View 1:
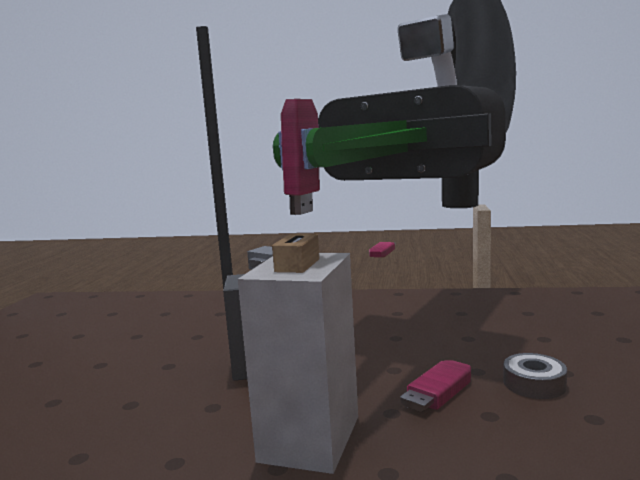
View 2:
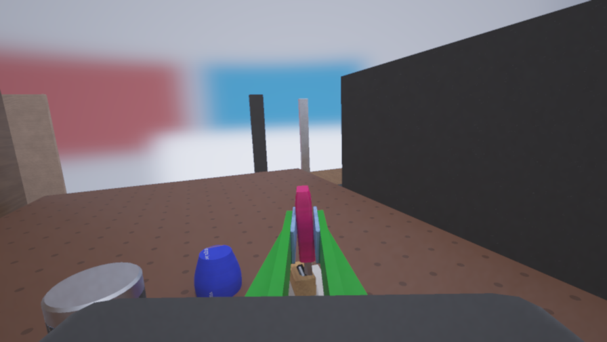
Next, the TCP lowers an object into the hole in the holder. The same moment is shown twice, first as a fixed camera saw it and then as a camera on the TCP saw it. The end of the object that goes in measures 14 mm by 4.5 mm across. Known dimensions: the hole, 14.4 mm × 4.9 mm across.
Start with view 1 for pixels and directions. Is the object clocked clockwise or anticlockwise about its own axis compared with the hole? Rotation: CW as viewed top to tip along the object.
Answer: clockwise
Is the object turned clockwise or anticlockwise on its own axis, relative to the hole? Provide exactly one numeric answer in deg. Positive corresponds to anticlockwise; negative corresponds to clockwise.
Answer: -14
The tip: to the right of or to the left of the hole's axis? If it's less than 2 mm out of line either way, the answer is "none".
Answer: right
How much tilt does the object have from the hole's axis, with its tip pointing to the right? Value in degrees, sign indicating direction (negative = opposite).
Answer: -2
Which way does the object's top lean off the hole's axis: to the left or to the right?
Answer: right
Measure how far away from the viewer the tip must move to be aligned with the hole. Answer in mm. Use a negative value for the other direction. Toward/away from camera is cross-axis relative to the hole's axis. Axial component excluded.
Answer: -13.9
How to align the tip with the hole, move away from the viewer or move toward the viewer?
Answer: toward
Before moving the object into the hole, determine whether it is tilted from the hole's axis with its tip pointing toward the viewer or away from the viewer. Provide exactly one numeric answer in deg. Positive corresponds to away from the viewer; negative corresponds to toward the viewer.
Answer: 1
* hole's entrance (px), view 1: (295, 239)
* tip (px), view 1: (303, 212)
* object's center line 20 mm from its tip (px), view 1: (301, 167)
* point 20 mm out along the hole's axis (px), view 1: (292, 192)
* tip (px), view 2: (308, 268)
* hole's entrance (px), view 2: (301, 270)
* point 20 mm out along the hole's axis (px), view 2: (300, 241)
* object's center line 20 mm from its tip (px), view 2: (306, 237)
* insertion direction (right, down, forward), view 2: [0.04, 0.98, 0.19]
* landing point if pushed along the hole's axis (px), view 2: (308, 282)
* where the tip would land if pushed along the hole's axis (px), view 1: (304, 232)
